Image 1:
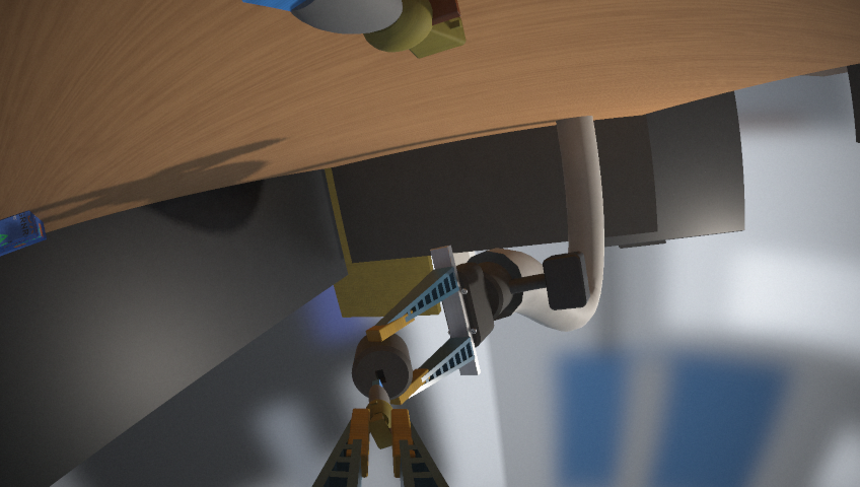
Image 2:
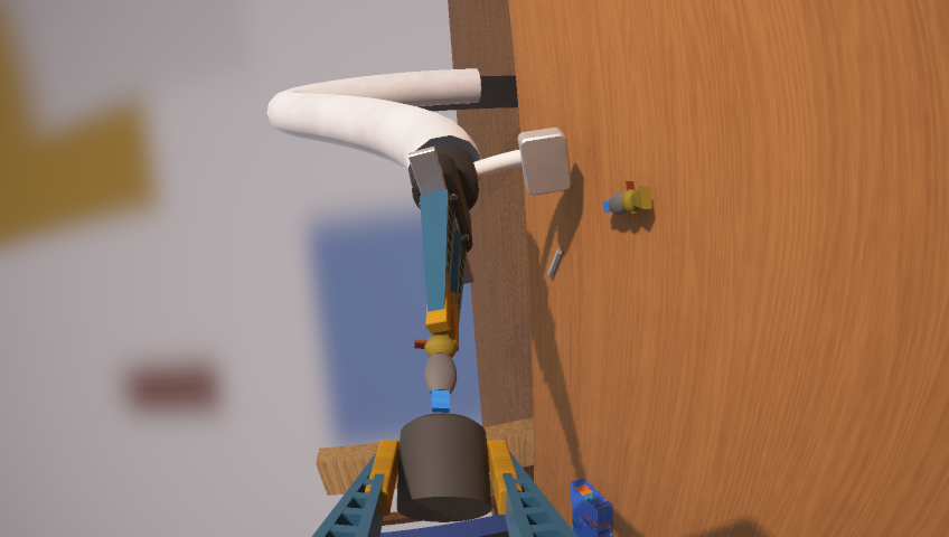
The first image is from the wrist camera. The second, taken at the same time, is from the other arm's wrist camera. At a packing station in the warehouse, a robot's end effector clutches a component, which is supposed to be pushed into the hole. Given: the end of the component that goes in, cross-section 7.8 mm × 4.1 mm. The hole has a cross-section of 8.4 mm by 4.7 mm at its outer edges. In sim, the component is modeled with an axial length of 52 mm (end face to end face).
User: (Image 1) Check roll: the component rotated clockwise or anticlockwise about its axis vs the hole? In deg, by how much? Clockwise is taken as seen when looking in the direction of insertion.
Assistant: 6 degrees anticlockwise
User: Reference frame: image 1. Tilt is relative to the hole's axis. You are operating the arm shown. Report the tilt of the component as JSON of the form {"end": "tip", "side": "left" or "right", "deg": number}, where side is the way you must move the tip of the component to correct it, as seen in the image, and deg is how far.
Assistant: {"end": "tip", "side": "right", "deg": 2}
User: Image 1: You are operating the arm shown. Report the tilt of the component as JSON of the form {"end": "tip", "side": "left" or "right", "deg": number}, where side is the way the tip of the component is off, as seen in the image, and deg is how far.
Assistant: {"end": "tip", "side": "left", "deg": 2}
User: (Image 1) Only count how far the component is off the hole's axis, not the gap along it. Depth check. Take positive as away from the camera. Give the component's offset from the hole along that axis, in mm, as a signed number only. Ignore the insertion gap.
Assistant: +0.8
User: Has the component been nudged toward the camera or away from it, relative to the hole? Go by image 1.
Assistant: Away from it
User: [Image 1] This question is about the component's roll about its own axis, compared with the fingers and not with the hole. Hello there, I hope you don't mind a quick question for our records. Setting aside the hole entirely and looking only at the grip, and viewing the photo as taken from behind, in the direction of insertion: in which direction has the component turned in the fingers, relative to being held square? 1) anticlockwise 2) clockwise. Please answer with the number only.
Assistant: 1
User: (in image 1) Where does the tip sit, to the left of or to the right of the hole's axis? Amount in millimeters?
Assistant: 1.1 mm left
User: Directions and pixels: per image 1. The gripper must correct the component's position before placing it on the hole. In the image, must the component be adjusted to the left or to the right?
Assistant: To the right
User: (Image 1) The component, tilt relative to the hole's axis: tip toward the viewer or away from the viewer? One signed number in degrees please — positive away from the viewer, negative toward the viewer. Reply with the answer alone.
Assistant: 1
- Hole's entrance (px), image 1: [380, 376]
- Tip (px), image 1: [378, 386]
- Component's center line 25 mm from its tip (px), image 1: [379, 406]
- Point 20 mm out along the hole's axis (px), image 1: [380, 391]
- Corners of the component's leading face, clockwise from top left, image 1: [372, 381], [379, 378], [384, 390], [377, 393]
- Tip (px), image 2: [440, 410]
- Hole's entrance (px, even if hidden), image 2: [441, 432]
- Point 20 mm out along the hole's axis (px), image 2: [441, 392]
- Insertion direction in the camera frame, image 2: [0.05, 0.64, -0.77]
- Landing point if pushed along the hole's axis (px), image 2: [440, 433]
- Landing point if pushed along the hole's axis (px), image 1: [378, 378]
